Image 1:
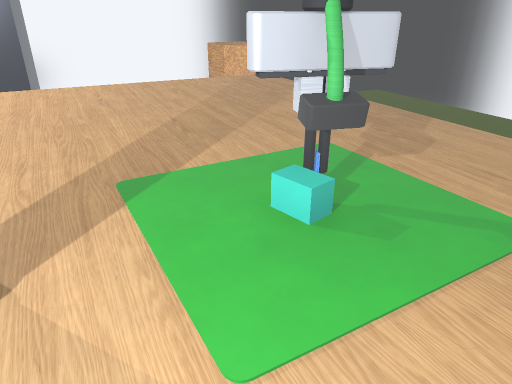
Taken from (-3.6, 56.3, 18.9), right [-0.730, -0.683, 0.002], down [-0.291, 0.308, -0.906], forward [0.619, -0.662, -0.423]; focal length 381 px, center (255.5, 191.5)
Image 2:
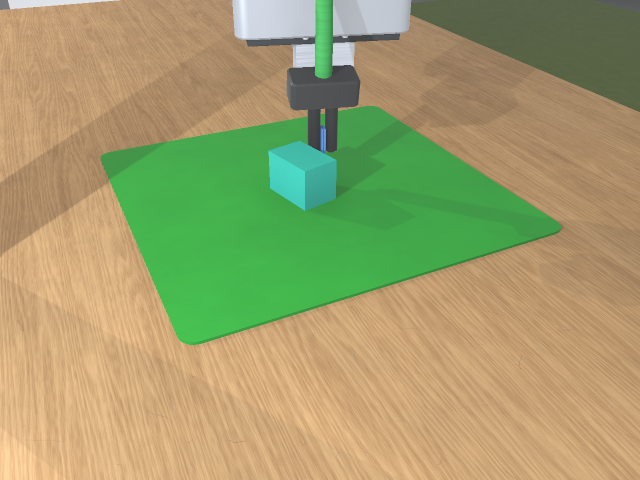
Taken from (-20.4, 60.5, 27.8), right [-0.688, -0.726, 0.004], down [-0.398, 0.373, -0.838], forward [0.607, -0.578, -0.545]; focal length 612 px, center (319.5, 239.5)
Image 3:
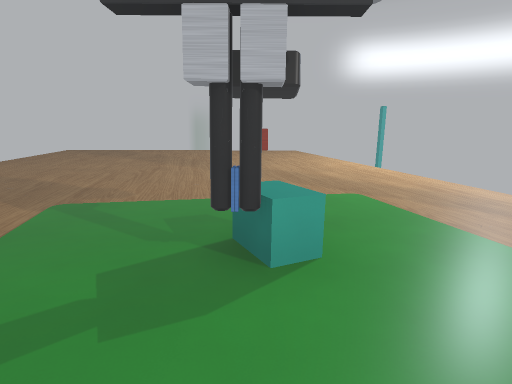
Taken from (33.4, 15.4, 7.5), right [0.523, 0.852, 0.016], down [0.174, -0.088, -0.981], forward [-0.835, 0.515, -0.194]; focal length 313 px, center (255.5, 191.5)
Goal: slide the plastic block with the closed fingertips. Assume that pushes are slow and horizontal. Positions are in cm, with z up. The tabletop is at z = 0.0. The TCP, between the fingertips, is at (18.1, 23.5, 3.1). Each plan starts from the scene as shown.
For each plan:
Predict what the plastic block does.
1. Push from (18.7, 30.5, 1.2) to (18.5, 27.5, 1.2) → It slides, and turns clockwise by about 20° (seen from above).
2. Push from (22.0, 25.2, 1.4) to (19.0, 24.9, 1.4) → It slides, and turns clockwise by about 25° (seen from above).
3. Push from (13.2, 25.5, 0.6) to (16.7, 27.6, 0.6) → It slides, and turns clockwise by about 30° (seen from above).
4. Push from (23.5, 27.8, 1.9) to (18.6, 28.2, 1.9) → It slides, and turns counterclockwise by about 15° (seen from above).
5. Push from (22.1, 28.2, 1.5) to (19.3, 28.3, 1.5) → It slides, and turns counterclockwise by about 10° (seen from above).
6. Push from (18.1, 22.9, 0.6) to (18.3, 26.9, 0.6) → It slides, and turns counterclockwise by about 45° (seen from above).
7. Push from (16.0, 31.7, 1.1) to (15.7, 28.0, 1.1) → It slides, and turns counterclockwise by about 25° (seen from above).
